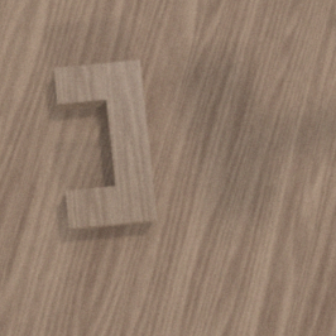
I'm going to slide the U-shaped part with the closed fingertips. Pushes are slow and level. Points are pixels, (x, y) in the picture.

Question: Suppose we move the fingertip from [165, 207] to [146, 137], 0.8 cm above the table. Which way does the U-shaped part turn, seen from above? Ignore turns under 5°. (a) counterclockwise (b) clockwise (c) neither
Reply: c
